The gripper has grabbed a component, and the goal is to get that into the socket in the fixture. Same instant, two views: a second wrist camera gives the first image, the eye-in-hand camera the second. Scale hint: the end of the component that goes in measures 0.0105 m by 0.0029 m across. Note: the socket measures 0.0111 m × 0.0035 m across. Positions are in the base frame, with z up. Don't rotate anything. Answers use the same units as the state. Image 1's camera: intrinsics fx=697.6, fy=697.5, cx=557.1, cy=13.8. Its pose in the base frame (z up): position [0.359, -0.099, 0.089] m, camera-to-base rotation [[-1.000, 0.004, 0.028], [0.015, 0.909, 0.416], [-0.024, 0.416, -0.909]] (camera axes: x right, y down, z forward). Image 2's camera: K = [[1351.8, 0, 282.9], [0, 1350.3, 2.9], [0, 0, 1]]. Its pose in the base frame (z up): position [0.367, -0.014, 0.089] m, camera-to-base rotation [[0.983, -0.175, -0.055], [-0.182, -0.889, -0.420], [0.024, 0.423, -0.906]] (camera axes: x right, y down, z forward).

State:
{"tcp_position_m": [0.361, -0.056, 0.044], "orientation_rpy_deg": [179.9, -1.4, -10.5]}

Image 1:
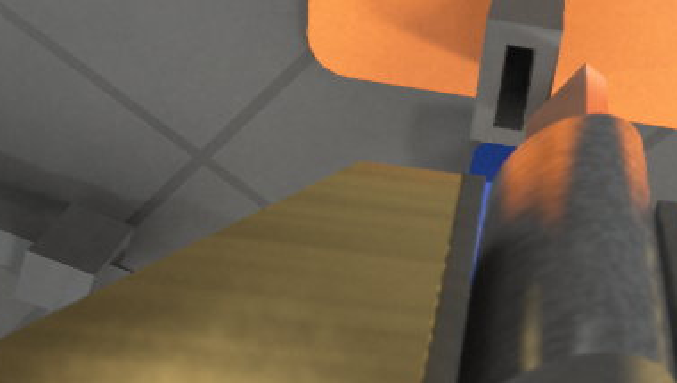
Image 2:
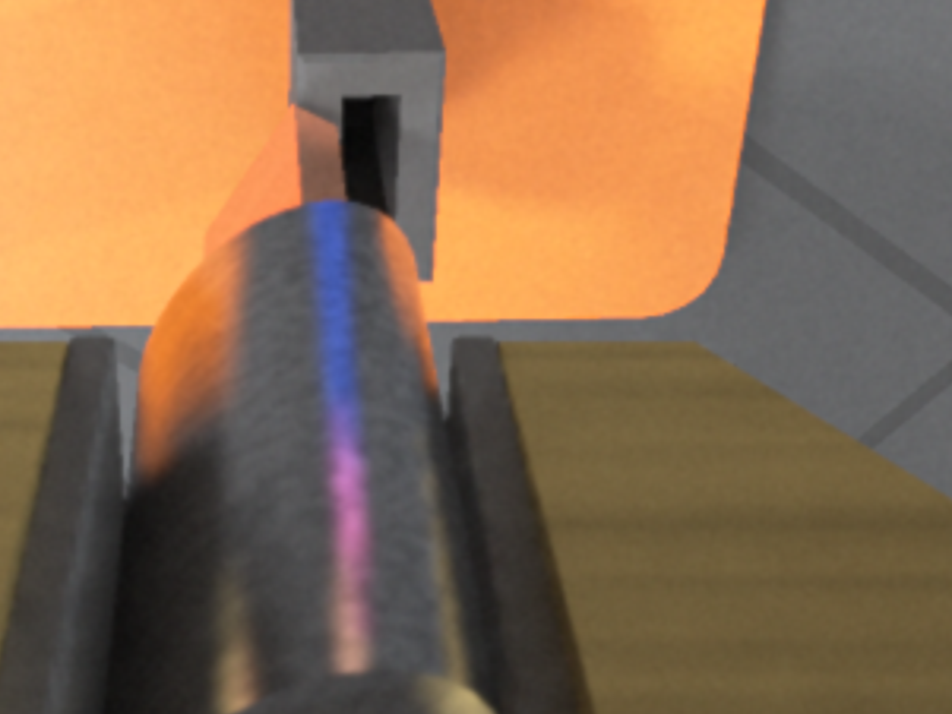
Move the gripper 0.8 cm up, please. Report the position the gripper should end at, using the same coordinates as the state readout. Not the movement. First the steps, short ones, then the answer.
Now at [0.361, -0.056, 0.044]
Move by [0.000, 0.000, 0.008]
x: 0.361 + 0.000 = 0.361
y: -0.056 + 0.000 = -0.056
z: 0.044 + 0.008 = 0.052
Answer: [0.361, -0.056, 0.052]
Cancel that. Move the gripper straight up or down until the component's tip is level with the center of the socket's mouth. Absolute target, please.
[0.361, -0.056, 0.044]
